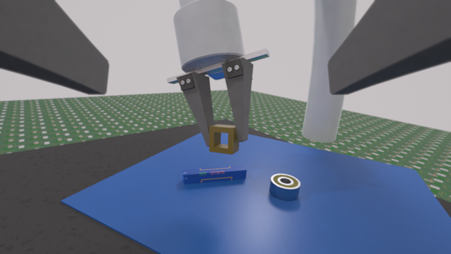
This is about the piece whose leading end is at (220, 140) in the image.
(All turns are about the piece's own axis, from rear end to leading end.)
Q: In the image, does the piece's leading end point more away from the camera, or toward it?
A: toward

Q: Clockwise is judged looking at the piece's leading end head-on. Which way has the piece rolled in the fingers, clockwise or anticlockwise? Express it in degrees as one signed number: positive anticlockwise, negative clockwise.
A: -13

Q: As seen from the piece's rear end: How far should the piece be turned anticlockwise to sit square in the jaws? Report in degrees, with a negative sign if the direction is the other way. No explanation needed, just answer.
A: -13
